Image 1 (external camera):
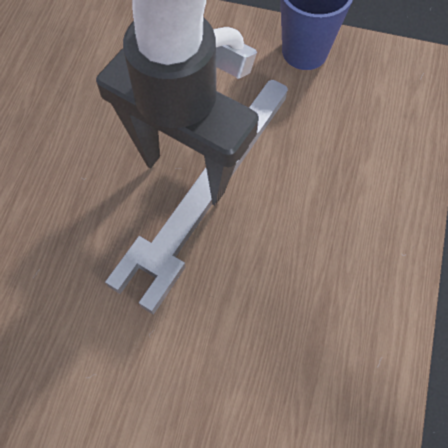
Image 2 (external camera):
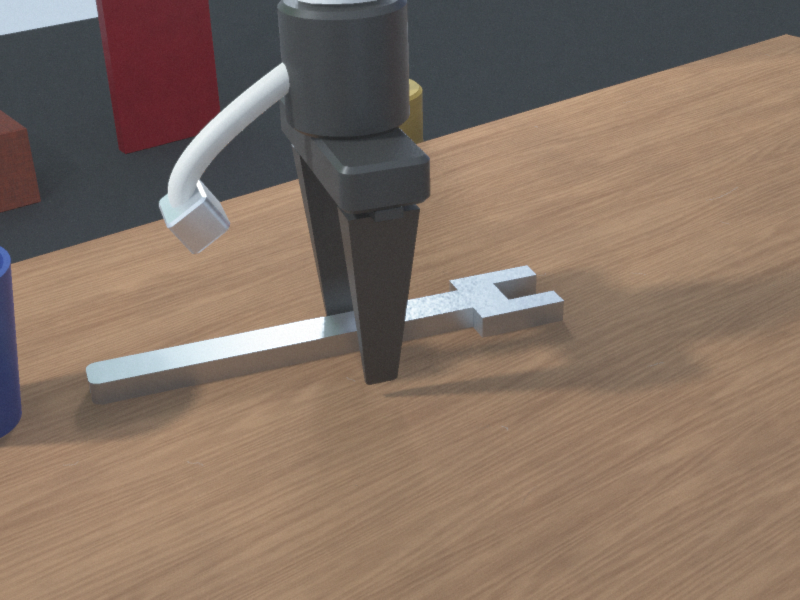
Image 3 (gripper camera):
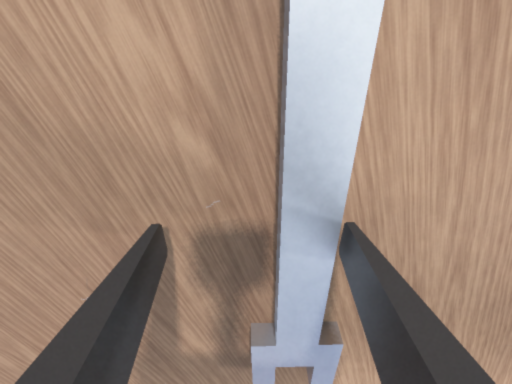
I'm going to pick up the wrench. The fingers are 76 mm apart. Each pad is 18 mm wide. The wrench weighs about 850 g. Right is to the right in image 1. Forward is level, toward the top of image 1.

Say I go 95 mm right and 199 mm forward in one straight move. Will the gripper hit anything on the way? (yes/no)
yes
